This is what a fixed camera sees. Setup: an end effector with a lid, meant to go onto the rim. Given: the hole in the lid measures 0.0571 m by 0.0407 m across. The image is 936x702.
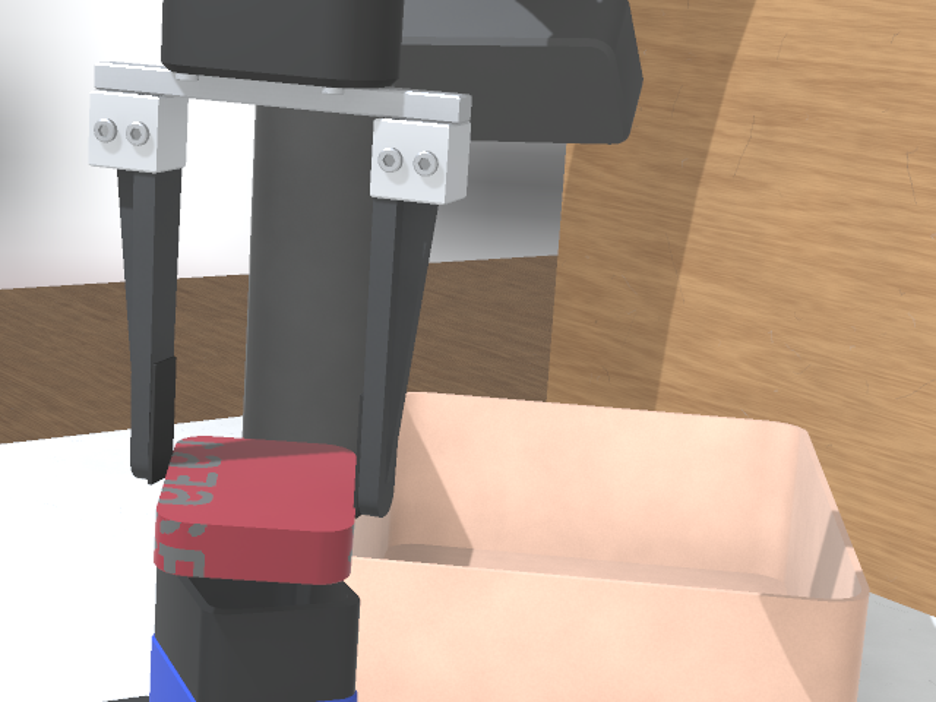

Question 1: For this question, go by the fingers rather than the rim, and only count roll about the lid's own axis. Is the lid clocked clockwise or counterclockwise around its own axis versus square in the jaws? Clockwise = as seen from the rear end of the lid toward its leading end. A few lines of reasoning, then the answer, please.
Across its leading end, its midline runs from [163, 525] to [351, 537]
Square in the fingers, that would run from [173, 513] to [344, 549]
So it's rolled about 21° counterclockwise
So: Counterclockwise

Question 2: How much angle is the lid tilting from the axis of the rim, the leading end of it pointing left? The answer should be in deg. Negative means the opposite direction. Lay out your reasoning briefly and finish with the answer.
Leading end at [257, 531]
10 mm back along its center line: [260, 490]
If it were straight, that would be at [259, 489]
The difference has a component of 0.8 px right
At about 4.37 px/mm, that's 0.8 / 4.37 = 0.2 mm
Its rear end leans asin(0.2 / 10) = 1° that way, so its leading end points left
So: 1

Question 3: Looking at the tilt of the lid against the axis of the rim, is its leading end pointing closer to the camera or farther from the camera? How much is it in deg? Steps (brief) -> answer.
Leading end at [257, 531]
10 mm back along its center line: [260, 490]
If it were straight, that would be at [259, 489]
The difference has a component of 0.8 px closer to the camera
At about 1.23 px/mm, that's 0.8 / 1.23 = 0.7 mm
Its rear end leans asin(0.7 / 10) = 4° that way, so its leading end points farther from the camera
So: 4 degrees farther

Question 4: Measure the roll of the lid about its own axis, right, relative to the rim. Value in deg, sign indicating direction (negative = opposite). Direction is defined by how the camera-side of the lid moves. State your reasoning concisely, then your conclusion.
Across its leading end, its midline runs from [163, 525] to [351, 537]
Matched to the rim, that would run from [165, 536] to [346, 526]
So it's rolled about 19° left
So: -19

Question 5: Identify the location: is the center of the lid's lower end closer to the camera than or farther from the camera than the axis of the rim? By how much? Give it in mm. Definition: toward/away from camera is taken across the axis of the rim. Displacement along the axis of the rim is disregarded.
29.2 mm closer

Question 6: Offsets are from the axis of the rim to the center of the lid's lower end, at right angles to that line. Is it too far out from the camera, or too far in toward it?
Too far in toward the camera, 29.2 mm.
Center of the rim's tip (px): [255, 572]
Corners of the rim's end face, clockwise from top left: [152, 542], [298, 534], [367, 605], [206, 616]
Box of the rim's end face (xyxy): [152, 534, 367, 616]
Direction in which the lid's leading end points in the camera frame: [-0.09, 0.96, 0.26]
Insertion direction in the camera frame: [-0.07, 0.98, 0.21]
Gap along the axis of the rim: 20.0 mm
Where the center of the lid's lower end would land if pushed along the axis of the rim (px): [254, 613]
